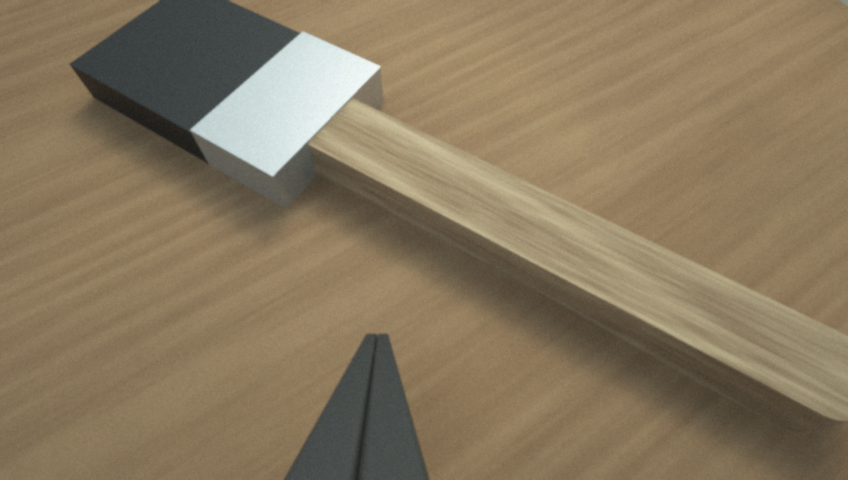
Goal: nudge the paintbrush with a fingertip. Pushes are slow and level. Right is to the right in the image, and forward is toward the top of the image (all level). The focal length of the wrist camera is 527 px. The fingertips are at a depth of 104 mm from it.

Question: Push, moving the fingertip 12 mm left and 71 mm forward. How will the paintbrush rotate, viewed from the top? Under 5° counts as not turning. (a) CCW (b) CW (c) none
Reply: c
